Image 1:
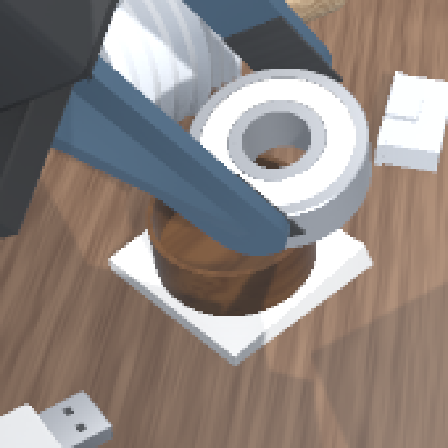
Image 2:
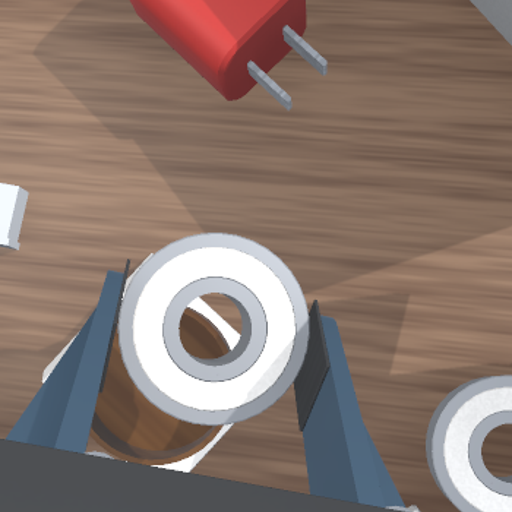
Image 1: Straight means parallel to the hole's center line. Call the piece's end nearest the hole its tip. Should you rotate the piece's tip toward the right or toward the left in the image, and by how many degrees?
Toward the left, 3.7°
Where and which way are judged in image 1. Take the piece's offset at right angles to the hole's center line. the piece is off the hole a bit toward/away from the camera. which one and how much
toward, 17 mm
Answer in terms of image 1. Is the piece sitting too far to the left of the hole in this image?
No
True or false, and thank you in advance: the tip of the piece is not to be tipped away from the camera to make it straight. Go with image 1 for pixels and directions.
True
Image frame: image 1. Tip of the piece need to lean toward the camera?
Yes
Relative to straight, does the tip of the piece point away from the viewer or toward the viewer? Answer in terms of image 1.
away
